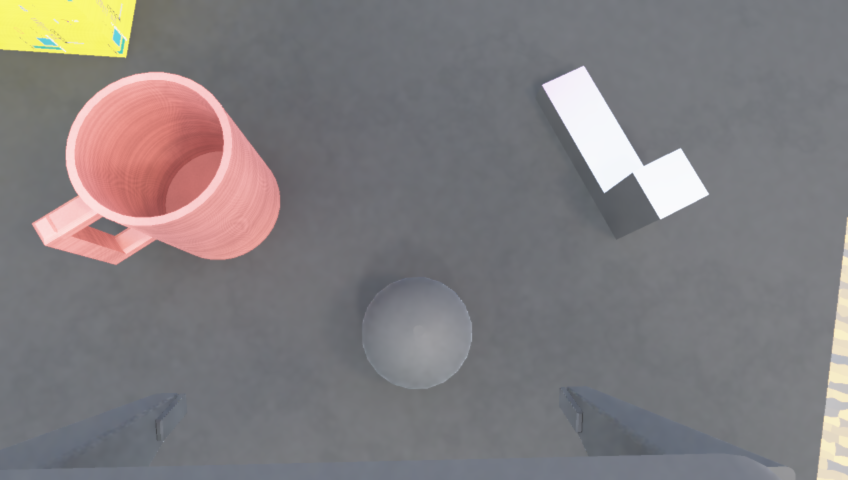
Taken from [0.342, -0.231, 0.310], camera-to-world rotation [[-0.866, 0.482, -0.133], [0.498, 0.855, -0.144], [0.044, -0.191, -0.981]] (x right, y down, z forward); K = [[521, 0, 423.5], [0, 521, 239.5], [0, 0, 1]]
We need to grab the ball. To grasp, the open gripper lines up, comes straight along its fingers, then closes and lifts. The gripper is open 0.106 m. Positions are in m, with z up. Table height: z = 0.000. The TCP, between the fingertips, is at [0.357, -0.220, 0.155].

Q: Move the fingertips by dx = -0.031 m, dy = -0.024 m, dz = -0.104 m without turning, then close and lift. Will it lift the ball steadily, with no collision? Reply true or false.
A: false

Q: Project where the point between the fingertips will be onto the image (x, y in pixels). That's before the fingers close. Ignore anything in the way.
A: [416, 301]

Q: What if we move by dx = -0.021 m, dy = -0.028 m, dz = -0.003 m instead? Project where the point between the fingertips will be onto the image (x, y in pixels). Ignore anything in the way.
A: [391, 279]

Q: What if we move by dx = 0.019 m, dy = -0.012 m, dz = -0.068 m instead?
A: [329, 377]

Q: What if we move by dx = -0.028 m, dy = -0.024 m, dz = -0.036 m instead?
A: [416, 290]

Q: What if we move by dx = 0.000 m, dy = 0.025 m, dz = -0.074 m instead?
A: [412, 432]

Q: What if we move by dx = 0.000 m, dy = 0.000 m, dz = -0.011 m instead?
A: [377, 395]

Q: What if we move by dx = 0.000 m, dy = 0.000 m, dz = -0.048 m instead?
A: [381, 385]

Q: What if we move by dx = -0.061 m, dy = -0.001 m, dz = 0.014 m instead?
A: [566, 284]
